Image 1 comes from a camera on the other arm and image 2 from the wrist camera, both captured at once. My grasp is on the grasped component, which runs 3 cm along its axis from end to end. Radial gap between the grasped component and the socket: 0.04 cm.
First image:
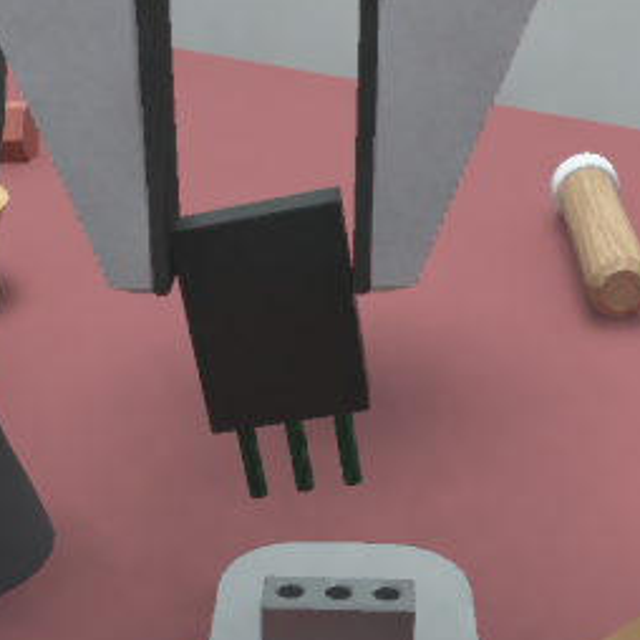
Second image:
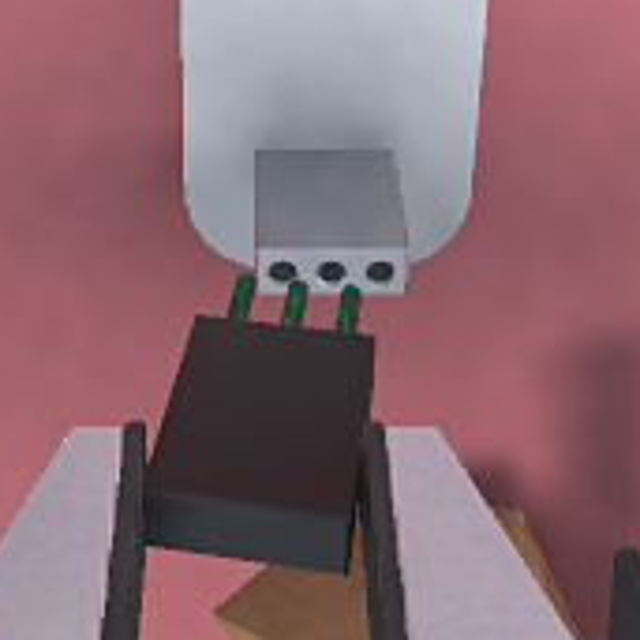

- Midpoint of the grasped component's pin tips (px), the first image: [305, 488]
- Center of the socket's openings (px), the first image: [338, 590]
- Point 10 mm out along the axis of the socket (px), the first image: [340, 508]
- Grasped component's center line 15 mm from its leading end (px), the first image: [281, 355]
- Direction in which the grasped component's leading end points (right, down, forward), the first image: [0.22, 0.85, 0.49]
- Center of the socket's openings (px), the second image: [331, 274]
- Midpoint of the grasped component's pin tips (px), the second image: [299, 287]
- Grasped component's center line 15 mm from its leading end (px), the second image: [274, 398]
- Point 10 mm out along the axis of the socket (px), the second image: [336, 342]
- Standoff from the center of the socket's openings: 9.0 mm
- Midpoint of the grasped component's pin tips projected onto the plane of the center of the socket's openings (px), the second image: [296, 227]
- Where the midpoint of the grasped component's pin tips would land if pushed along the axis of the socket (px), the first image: [305, 560]

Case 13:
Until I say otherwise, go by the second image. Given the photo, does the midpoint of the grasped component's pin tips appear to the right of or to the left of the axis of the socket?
Left

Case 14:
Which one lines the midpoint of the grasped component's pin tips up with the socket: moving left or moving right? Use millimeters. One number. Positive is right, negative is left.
3.3

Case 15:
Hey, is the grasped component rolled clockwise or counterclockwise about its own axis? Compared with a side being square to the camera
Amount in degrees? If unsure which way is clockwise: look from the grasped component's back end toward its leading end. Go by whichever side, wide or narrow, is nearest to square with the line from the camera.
9° counterclockwise

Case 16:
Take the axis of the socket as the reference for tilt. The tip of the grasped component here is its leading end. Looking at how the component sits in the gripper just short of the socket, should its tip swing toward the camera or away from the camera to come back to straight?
Its tip should swing 3° toward the camera.

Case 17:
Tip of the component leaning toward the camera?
No

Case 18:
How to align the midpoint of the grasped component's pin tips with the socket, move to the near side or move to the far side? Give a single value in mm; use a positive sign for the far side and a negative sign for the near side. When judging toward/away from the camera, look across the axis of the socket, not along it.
6.2

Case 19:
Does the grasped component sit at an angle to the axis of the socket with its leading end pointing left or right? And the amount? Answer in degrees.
10° right

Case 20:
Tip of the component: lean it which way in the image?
Left

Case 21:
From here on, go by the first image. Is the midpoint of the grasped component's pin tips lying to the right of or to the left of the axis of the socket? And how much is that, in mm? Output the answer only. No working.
3.6 mm left

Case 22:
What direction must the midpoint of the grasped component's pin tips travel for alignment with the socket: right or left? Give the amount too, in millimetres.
3.6 mm right

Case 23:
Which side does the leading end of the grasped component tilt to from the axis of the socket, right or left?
Right

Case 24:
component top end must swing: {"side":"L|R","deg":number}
{"side":"R","deg":10}

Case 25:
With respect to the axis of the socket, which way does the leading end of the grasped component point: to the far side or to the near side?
Near side

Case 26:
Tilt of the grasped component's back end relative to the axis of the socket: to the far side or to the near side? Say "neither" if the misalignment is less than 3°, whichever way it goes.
neither
